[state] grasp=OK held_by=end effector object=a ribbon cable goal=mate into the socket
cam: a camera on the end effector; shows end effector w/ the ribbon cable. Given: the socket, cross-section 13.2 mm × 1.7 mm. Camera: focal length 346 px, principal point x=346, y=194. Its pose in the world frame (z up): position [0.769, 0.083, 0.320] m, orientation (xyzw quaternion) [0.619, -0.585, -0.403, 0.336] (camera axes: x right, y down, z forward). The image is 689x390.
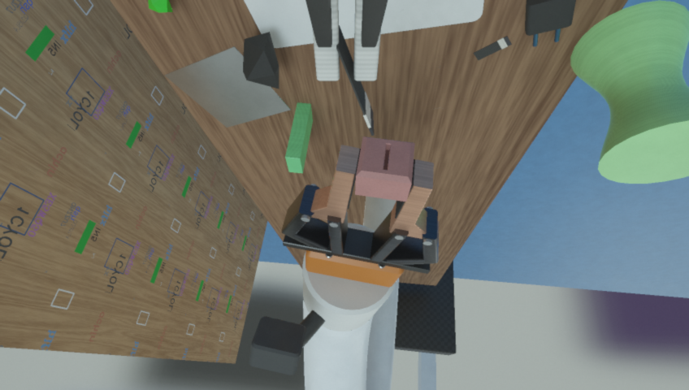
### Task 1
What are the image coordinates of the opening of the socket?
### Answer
x=387, y=156
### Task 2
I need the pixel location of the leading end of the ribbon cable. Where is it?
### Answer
x=372, y=123
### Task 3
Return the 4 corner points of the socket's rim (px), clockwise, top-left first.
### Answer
x=386, y=143, x=390, y=144, x=387, y=169, x=383, y=169
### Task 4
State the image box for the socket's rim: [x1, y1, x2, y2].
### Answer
[383, 143, 390, 169]
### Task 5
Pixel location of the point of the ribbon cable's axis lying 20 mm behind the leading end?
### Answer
x=355, y=79
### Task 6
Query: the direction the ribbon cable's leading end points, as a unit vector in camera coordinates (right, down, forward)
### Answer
[0.34, 0.56, 0.76]
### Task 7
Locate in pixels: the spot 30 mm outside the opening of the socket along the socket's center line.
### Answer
x=395, y=101
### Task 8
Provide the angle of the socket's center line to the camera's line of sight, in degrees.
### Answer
38
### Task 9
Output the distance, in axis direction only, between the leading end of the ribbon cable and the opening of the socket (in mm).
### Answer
17.2
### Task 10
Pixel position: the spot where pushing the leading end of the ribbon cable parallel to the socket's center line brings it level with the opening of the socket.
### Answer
x=369, y=152
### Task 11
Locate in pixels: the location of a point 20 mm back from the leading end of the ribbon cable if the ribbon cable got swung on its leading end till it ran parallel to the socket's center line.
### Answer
x=376, y=80
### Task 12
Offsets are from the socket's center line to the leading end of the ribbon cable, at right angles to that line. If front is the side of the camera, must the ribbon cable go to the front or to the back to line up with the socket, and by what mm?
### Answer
To the front, 0.9 mm.
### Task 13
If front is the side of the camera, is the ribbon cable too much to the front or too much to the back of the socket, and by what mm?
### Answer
Too much to the back, 0.9 mm.
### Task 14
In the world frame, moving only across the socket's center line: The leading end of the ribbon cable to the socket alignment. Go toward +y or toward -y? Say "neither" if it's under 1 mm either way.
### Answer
-y
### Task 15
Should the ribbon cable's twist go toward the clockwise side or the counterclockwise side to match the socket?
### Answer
clockwise
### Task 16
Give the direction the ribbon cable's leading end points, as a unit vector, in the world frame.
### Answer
[-0.93, -0.34, 0.12]
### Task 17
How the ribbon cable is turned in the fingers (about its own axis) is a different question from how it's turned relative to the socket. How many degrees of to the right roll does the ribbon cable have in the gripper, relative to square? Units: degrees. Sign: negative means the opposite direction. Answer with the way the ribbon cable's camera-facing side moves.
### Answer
-1
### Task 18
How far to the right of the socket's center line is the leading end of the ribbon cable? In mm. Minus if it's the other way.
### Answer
-7.2
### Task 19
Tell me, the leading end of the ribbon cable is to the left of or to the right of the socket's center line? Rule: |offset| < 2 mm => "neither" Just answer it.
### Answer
left
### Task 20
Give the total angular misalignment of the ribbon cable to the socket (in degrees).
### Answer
20
